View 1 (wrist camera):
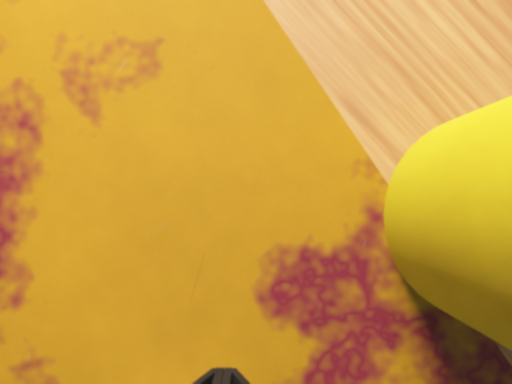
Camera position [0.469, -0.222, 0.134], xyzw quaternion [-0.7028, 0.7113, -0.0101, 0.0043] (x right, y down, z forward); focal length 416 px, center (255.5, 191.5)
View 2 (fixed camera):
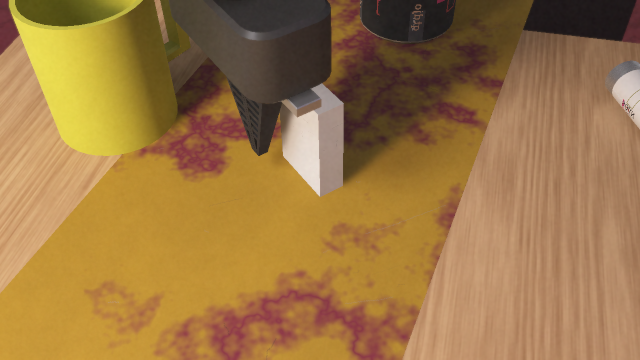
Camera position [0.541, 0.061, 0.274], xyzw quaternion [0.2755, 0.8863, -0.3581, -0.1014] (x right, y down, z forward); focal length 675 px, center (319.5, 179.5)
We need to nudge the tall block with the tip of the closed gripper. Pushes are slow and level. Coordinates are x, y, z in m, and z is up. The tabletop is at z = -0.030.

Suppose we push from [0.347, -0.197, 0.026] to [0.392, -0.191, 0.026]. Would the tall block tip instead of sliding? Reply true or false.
true

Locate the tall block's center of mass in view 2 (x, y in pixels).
[310, 131]
